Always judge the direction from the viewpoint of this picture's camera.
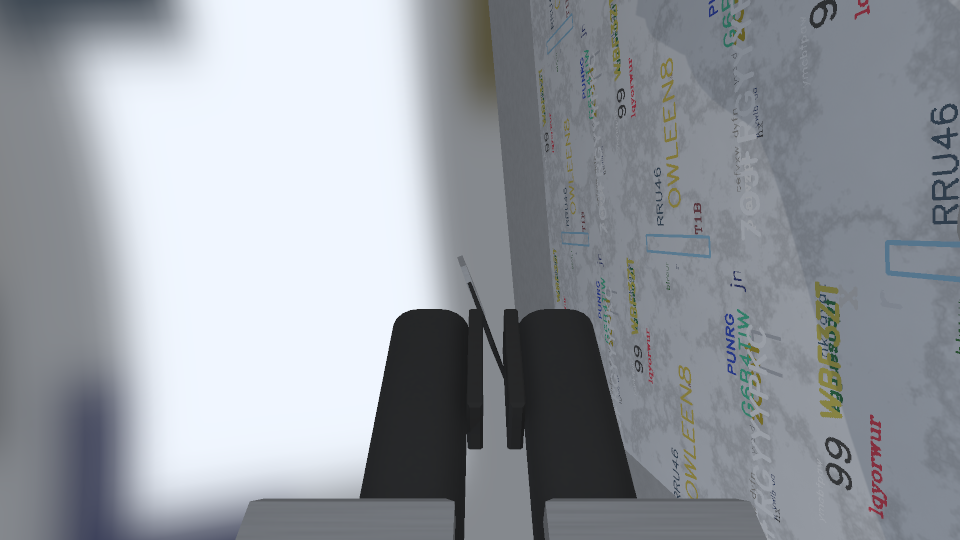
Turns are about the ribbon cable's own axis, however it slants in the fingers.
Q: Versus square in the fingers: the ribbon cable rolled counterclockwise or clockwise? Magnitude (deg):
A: Counterclockwise, 18°
